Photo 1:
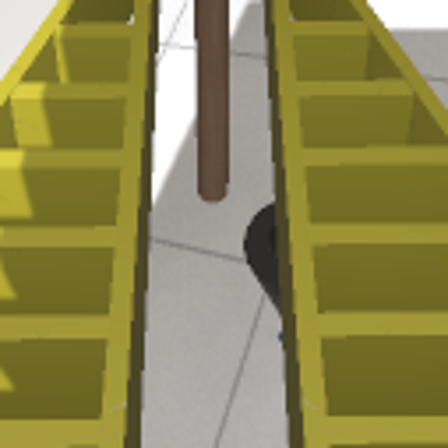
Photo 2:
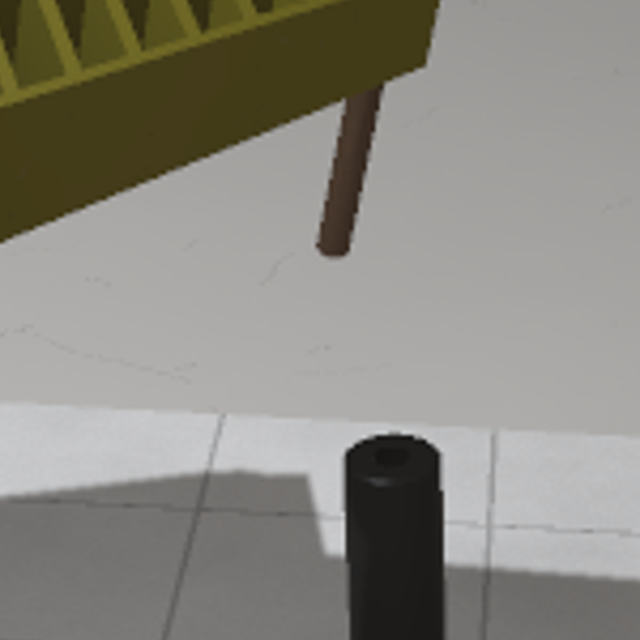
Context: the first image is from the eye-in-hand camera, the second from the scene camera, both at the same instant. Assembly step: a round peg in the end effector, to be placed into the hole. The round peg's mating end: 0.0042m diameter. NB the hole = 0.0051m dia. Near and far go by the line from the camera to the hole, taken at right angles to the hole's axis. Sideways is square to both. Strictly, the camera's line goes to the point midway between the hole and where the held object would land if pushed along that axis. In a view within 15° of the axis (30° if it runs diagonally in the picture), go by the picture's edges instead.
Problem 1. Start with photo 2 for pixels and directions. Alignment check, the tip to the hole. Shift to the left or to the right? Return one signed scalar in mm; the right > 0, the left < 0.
6.6
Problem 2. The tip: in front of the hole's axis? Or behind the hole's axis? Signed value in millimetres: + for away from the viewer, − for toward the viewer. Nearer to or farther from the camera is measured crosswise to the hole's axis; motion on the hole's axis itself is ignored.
0.5
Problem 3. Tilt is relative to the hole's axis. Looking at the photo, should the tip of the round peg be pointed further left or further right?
It should be pointed further right.
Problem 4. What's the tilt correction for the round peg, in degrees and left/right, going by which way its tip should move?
11° right
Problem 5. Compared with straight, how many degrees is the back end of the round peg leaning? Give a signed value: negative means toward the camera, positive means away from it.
-14°
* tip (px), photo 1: (212, 190)
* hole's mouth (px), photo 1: (282, 239)
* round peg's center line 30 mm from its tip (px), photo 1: (212, 39)
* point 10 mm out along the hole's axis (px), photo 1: (265, 210)
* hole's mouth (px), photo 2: (391, 456)
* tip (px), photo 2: (332, 250)
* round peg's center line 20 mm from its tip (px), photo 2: (358, 123)
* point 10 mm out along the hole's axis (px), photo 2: (389, 388)
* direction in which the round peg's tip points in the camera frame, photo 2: [-0.16, 0.74, 0.66]
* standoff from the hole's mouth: 29.7 mm
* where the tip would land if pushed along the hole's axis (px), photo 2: (341, 456)
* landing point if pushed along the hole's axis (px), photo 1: (270, 283)
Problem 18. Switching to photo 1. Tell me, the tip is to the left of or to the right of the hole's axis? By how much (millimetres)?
left, 4.9 mm
